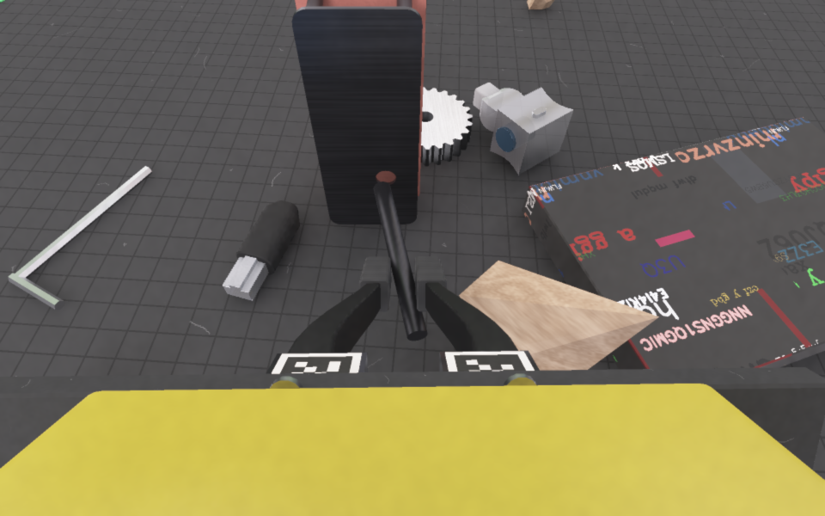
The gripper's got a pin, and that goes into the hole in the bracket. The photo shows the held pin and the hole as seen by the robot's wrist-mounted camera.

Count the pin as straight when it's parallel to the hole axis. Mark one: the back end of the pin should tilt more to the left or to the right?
left
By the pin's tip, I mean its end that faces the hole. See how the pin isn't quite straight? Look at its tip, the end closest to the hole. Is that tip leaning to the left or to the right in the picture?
Left
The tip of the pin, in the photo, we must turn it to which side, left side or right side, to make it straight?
right
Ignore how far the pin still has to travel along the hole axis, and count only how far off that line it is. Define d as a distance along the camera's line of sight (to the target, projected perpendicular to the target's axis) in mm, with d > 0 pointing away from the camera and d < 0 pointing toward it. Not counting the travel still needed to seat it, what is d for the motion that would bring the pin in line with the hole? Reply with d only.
2
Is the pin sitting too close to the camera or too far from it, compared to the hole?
Too close
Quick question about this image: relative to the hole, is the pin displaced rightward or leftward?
It's displaced leftward.
